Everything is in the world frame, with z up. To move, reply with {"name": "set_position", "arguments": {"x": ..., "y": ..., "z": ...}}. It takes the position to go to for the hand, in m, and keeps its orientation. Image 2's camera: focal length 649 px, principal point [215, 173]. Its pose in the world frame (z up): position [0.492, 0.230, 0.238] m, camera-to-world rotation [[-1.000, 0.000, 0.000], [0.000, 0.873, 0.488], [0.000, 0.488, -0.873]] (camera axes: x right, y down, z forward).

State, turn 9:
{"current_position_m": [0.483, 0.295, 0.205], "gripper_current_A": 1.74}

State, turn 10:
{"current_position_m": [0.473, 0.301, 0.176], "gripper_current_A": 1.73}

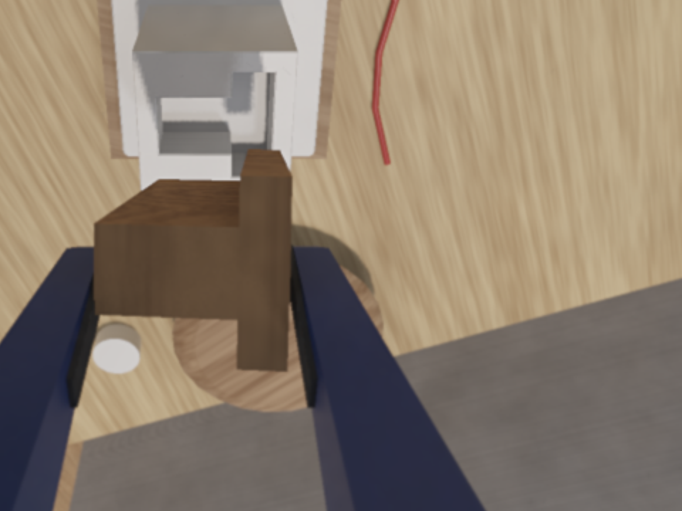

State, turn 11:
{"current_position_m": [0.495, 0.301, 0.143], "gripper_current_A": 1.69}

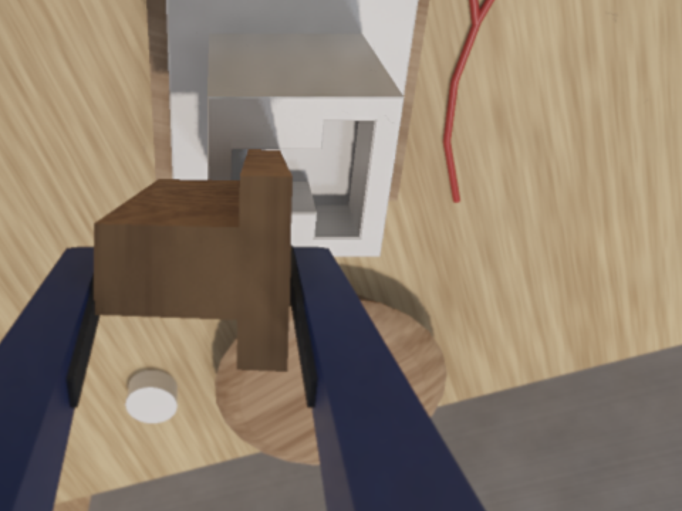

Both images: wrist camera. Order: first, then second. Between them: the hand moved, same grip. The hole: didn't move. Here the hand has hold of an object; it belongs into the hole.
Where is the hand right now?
[0.495, 0.301, 0.143]
